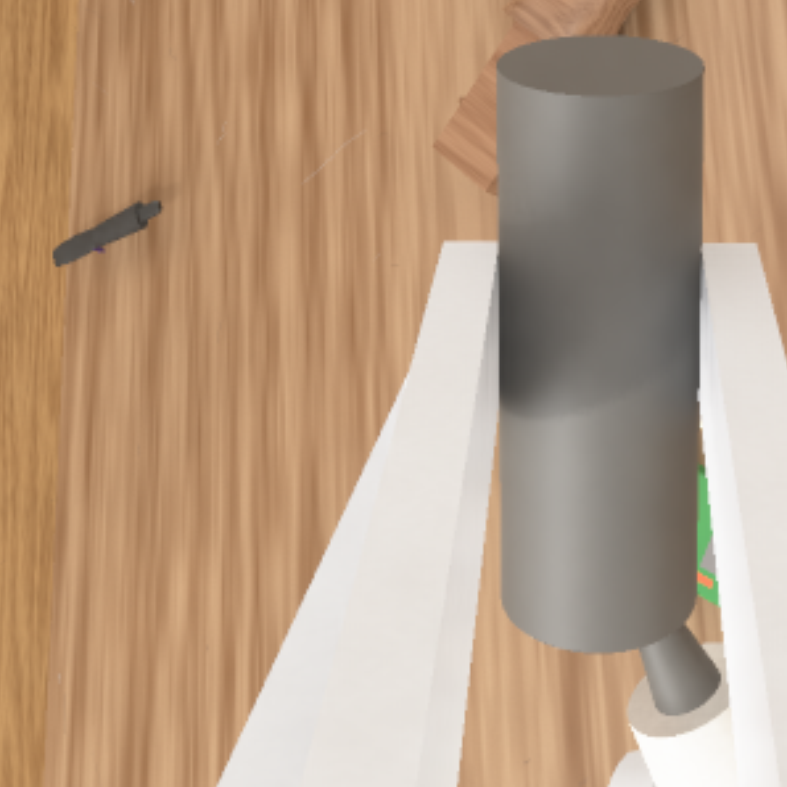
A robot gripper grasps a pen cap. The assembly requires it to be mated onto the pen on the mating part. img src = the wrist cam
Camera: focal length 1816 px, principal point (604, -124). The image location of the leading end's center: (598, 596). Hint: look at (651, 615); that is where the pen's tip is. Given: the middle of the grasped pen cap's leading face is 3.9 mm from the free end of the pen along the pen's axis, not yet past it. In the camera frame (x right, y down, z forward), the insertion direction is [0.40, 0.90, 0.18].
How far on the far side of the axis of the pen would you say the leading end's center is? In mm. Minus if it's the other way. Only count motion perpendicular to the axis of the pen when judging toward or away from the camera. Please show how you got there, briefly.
Leading end at (598, 596), pen at (651, 615)
Gap along the axis ≈ 3.9 mm
Pushed straight on, it lands at (617, 635)
Its miss has a component of 1.1 px towards the camera
Scale that way ≈ 6.63 px/mm
Offset = 1.1 / 6.63 = 0.2 mm
Final answer: -0.2
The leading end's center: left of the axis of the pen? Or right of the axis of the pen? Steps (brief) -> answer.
Leading end at (598, 596), pen at (651, 615)
Gap along the axis ≈ 3.9 mm
Pushed straight on, it lands at (617, 635)
Its miss has a component of 39.6 px left
Scale that way ≈ 12.33 px/mm
Offset = 39.6 / 12.33 = 3.2 mm
Final answer: left
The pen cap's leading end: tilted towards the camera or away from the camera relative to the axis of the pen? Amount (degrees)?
away, 6 deg
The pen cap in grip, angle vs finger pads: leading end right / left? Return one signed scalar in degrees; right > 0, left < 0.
0
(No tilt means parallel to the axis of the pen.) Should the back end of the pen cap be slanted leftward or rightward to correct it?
It should be slanted leftward.
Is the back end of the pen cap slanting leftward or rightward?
It slants rightward.
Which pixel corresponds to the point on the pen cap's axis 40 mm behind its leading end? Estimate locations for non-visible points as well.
(600, 129)
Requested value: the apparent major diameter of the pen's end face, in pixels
45 px
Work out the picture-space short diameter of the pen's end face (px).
24 px
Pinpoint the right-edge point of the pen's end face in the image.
(671, 604)
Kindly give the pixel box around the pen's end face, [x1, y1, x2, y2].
[631, 600, 672, 630]
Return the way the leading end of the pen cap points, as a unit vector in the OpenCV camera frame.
[0.00, 0.98, 0.19]
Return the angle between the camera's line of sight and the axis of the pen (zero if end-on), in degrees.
59 deg
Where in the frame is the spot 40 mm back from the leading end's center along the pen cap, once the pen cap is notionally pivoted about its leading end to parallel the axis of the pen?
(391, 170)
